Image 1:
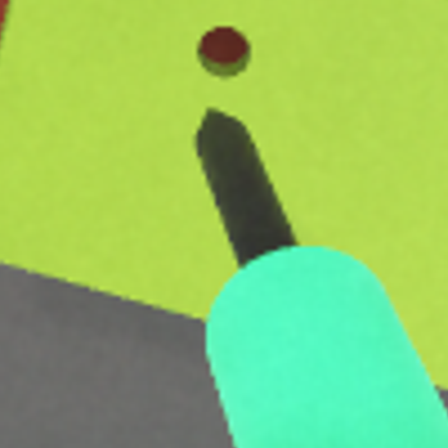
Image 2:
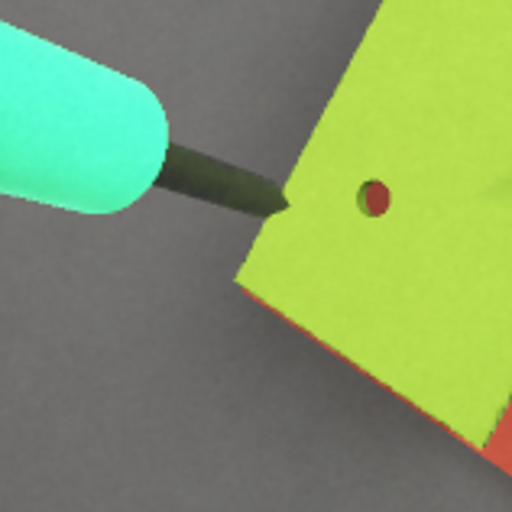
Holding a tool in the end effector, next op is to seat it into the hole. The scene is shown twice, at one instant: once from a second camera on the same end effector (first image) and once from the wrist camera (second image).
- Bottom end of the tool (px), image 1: (210, 111)
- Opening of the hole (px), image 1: (224, 52)
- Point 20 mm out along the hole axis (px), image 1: (227, 138)
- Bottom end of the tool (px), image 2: (287, 206)
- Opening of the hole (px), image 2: (373, 198)
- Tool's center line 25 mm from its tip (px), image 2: (184, 171)
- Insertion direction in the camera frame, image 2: [0.32, 0.14, 0.94]
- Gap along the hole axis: 21 mm
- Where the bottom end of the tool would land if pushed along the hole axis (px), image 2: (353, 205)
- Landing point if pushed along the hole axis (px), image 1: (208, 24)

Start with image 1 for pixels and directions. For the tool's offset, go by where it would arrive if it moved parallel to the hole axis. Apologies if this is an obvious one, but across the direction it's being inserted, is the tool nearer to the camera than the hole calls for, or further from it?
nearer

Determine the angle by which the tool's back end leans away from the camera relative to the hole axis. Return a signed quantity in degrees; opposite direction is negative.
-1

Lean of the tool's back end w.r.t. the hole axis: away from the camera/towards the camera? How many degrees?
1° towards

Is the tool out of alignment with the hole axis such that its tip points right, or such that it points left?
Left

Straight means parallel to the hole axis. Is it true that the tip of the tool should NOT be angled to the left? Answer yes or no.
yes

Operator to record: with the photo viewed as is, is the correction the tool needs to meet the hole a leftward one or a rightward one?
Rightward

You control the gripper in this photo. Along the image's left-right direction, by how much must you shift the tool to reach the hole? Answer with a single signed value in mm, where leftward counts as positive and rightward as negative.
-1 mm
